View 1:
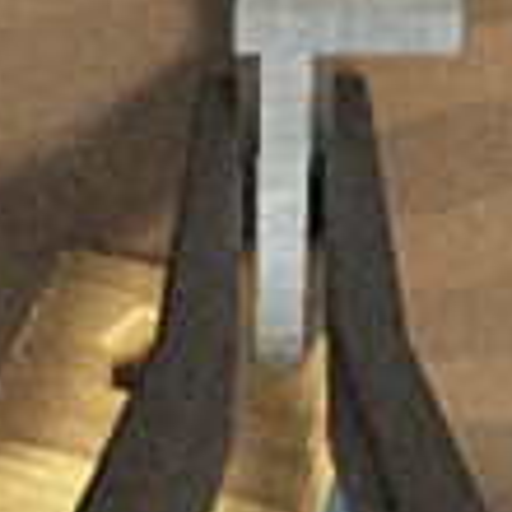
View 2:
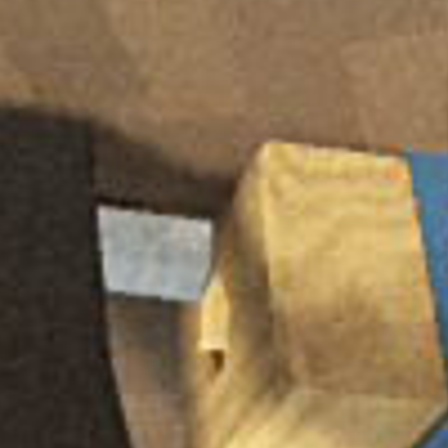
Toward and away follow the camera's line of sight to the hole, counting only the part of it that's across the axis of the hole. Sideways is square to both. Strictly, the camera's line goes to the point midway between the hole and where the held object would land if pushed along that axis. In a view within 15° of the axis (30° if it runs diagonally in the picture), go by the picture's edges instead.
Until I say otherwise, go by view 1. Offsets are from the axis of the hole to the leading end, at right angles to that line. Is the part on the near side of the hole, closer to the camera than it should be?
Yes
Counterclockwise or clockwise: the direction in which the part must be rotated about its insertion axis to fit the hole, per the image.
clockwise
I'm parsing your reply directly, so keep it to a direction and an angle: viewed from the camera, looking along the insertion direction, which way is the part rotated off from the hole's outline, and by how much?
counterclockwise 15°
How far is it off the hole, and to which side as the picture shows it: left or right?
13.0 mm to the right
